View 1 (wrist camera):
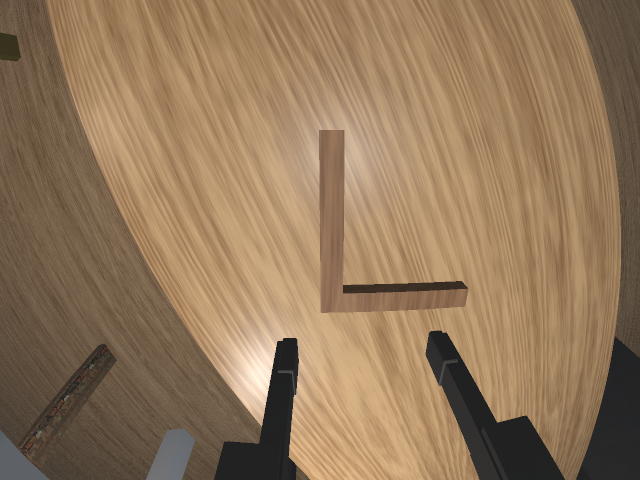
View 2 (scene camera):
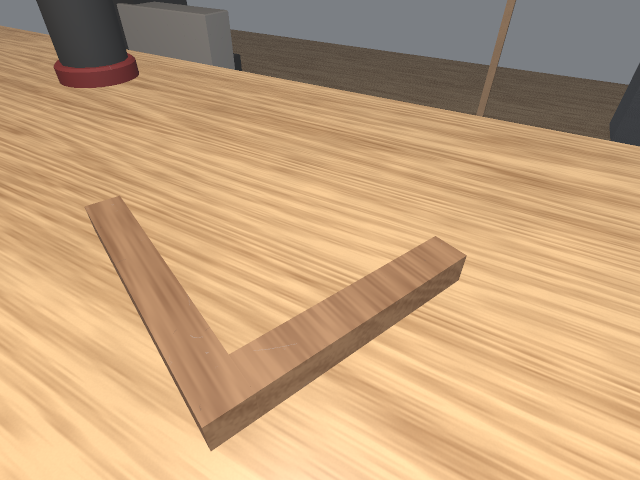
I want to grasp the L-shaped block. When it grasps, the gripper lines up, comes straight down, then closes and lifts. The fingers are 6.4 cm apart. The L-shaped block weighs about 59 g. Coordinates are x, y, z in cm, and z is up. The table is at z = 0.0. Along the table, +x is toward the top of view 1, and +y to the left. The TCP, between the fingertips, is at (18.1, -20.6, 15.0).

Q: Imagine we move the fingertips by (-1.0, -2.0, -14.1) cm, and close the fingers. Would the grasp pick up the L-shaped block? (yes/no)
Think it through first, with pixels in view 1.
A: Open fingertips: (329, 260) and (400, 258)
Their height above the table: 0.8 cm
Way in: a finger hits the L-shaped block at (322, 257).
Answer: no

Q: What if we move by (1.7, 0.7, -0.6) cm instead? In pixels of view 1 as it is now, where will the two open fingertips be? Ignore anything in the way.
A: (282, 313) and (415, 308)

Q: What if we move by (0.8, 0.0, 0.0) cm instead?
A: (297, 336) and (429, 329)
